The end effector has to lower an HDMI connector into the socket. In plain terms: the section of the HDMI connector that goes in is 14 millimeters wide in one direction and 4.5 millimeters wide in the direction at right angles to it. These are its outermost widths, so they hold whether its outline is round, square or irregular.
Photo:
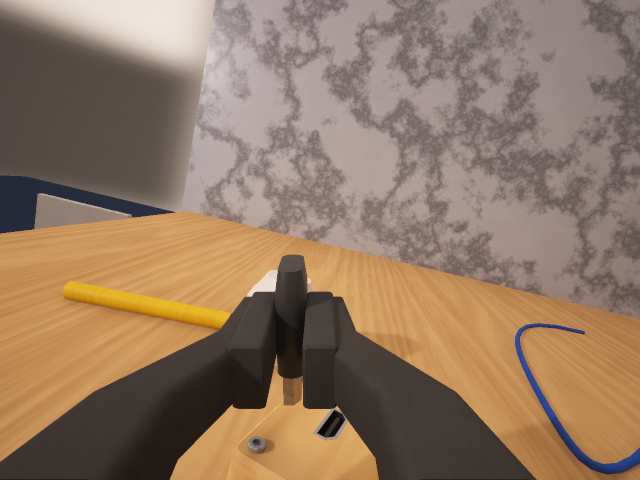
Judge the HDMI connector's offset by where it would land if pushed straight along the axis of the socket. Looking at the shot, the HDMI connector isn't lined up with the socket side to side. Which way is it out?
Left
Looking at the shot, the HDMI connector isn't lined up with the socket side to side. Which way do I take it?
Right
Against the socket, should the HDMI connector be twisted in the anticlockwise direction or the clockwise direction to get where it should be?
clockwise
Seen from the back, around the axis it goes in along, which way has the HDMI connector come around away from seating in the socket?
Counterclockwise
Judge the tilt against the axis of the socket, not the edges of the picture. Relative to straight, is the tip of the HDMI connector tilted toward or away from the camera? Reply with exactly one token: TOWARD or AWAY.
AWAY
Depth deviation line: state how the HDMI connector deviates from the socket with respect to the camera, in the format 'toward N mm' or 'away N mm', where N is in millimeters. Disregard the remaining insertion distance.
toward 13 mm
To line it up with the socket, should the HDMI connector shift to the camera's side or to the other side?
the other side
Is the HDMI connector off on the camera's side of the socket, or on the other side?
the camera's side
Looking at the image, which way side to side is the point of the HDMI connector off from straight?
Right
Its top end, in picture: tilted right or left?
left
